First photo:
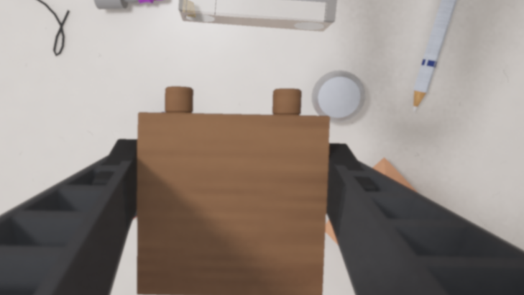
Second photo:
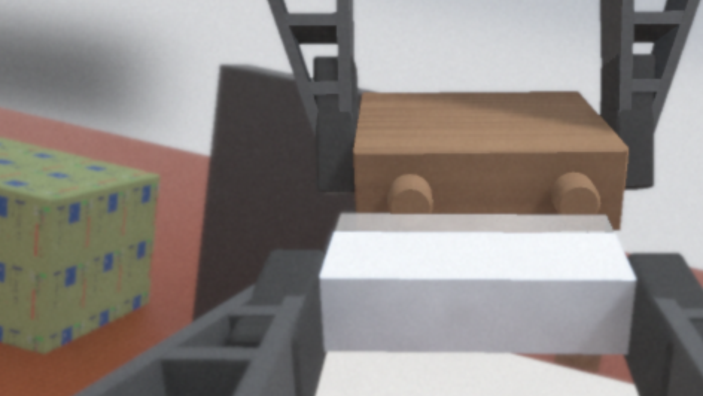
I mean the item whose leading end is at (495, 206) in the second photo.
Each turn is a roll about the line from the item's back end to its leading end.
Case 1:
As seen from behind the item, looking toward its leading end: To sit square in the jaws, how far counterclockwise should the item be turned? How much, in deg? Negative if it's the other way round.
0
